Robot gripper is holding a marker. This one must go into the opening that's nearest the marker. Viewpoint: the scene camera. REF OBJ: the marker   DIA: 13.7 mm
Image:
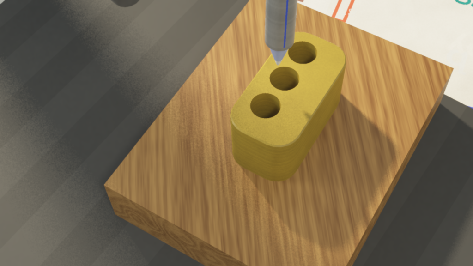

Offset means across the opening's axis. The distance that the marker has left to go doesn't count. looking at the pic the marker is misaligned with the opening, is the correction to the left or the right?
to the right
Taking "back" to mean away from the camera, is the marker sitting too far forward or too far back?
too far forward
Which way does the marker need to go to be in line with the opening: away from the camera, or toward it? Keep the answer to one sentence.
It needs to go away from the camera.
